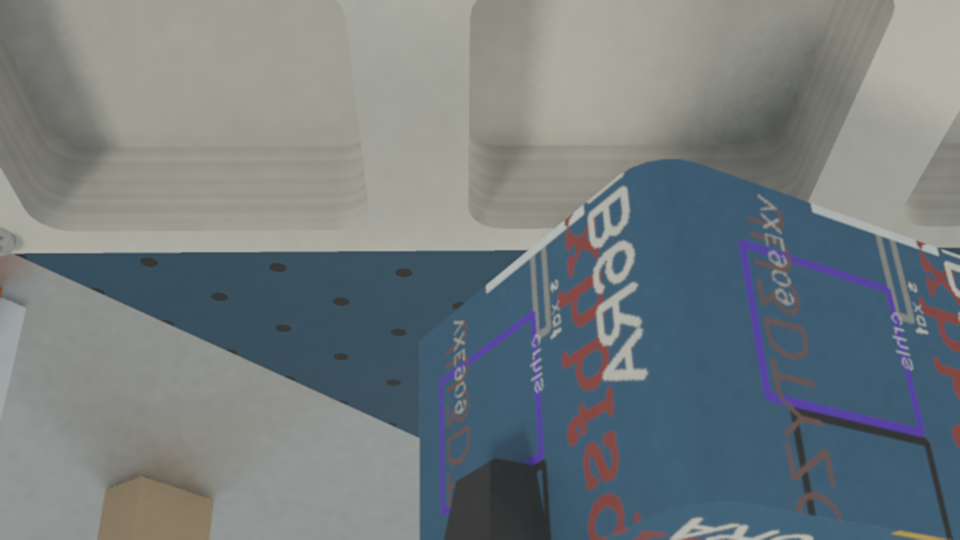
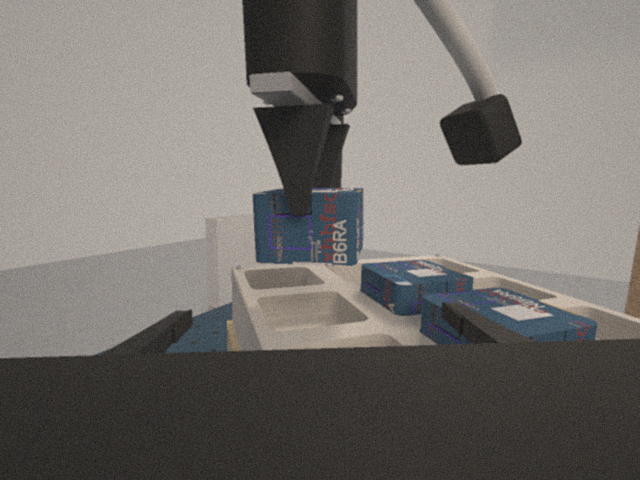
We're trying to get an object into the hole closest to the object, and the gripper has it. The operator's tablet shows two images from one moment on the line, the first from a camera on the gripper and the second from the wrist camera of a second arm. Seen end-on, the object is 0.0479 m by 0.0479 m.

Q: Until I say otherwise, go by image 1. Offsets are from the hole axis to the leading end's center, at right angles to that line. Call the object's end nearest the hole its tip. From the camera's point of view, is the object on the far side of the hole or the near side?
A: The near side
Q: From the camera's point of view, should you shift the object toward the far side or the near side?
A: The far side
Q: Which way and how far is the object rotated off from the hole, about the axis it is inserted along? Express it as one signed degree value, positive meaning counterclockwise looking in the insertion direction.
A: -29.8°
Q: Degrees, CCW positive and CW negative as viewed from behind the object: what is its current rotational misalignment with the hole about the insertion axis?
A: -29.8°
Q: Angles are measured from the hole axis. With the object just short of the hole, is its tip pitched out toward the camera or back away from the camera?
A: Out toward the camera
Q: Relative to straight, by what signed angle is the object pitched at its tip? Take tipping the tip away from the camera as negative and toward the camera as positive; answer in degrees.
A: +2.5°
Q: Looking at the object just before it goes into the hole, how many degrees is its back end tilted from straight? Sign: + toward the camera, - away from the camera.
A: -2.5°
